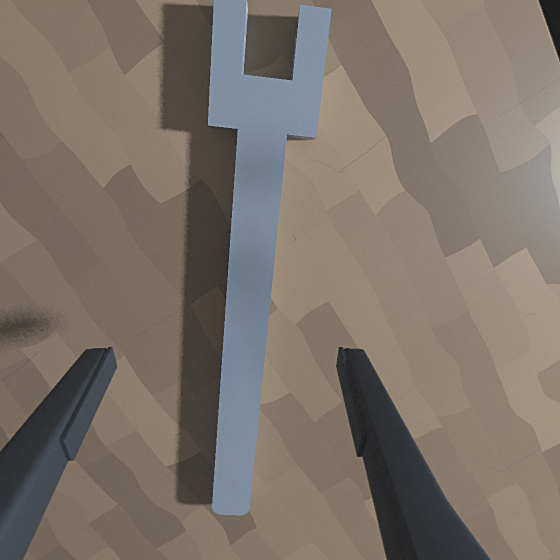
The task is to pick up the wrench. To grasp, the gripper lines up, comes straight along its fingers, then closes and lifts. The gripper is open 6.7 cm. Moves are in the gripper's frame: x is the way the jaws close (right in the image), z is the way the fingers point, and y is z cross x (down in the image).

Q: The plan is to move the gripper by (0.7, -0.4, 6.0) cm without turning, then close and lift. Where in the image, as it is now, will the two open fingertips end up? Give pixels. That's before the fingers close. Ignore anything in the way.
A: (176, 254) and (330, 256)

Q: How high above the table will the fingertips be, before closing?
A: 0.8 cm

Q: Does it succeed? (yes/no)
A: yes

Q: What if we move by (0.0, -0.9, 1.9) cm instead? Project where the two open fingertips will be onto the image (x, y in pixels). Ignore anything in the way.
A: (129, 295) and (330, 296)

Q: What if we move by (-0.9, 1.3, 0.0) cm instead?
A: (95, 388) and (306, 387)
